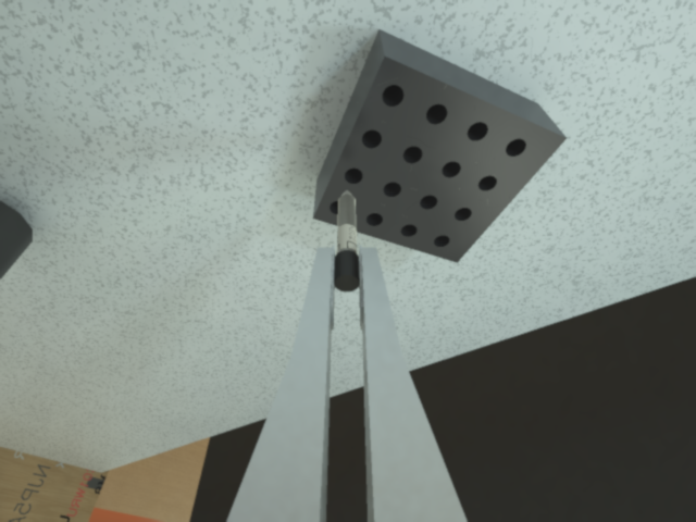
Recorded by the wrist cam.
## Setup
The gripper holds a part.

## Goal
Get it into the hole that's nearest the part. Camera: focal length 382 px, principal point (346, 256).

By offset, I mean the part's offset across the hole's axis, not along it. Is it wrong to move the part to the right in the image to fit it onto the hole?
No
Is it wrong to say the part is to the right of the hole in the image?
Yes
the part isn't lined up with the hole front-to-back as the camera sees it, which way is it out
forward, toward the camera
